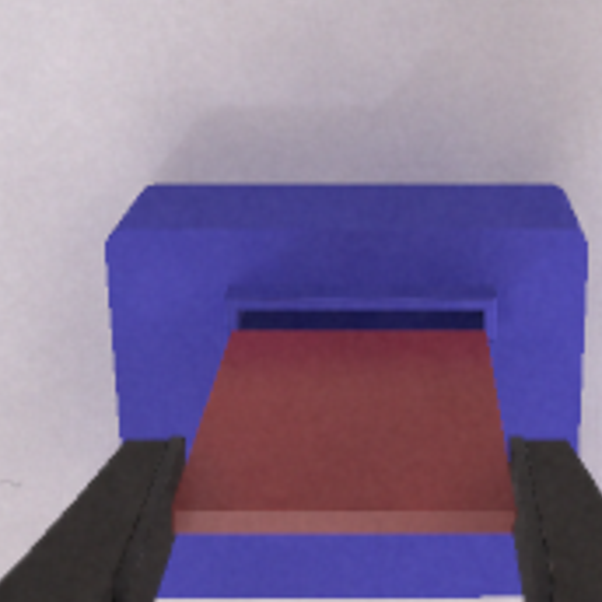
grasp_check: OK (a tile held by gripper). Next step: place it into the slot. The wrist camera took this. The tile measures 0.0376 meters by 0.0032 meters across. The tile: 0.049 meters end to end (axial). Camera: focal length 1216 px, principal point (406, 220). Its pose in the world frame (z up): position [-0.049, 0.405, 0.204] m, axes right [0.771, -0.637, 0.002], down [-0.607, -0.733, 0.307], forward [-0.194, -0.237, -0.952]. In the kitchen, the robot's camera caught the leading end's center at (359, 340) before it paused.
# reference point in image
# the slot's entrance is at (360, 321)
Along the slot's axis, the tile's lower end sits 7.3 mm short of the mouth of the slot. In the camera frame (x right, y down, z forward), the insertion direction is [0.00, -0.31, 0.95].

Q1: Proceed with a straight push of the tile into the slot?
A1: Yes. It's lined up and straight, so guide it straight in.

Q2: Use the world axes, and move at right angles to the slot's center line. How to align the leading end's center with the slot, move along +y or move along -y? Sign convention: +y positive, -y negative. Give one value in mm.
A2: 0.0

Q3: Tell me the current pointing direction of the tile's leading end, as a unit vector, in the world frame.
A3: [0.00, 0.00, -1.00]

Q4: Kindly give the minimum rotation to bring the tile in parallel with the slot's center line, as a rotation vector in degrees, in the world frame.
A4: [0, 0, 0]

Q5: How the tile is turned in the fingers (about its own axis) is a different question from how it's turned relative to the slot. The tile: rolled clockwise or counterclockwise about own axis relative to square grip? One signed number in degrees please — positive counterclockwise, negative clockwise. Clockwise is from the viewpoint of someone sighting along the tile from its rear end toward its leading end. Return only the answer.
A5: 0
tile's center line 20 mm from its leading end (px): (353, 401)
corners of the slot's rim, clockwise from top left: (236, 310), (485, 309), (484, 332), (237, 333)
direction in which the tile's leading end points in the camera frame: [0.00, -0.31, 0.95]
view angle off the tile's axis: 24°
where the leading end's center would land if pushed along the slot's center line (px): (360, 321)
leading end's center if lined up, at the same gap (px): (359, 340)
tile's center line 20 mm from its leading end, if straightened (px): (353, 401)
